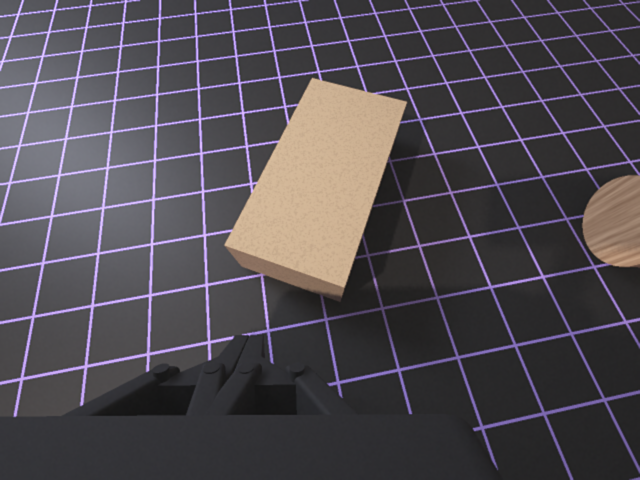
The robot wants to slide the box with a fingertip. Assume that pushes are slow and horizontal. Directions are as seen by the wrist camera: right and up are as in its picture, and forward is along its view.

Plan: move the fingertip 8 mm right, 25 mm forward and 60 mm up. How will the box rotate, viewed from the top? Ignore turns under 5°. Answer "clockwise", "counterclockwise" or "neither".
clockwise

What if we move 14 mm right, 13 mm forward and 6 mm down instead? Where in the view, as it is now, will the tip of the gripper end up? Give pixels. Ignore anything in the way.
(289, 364)

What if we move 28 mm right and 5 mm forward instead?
(322, 356)

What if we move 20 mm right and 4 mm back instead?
(301, 365)
